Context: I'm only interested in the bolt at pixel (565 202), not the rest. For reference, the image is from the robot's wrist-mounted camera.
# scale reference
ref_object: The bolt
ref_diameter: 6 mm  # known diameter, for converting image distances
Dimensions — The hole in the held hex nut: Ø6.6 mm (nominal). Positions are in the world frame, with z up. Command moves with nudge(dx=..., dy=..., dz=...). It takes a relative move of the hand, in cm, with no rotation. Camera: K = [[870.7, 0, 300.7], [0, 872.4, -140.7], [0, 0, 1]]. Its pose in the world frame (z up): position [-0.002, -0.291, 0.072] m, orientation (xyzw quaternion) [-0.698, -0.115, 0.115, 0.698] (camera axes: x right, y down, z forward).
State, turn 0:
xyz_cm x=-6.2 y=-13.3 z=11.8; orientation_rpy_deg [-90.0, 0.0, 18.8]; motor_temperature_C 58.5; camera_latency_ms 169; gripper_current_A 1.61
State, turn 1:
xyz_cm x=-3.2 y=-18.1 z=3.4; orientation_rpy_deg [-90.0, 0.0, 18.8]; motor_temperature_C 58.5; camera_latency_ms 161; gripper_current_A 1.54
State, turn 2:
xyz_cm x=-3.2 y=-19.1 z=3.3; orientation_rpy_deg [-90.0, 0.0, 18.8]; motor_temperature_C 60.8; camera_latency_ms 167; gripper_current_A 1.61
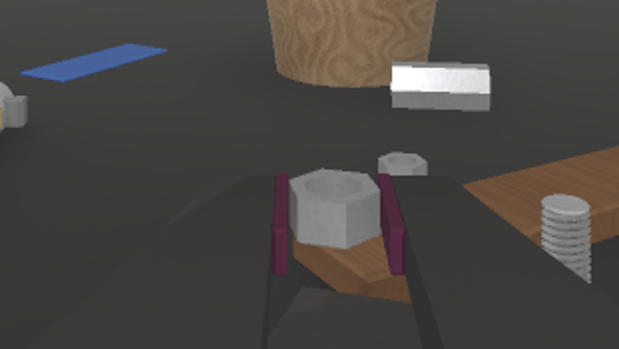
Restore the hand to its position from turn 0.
nudge(dx=-3.0, dy=5.8, dz=8.5)

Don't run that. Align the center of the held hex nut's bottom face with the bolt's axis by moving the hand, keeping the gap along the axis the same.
nudge(dx=2.5, dy=1.7, dz=0.0)

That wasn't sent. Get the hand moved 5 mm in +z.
nudge(dx=0.0, dy=0.0, dz=0.5)
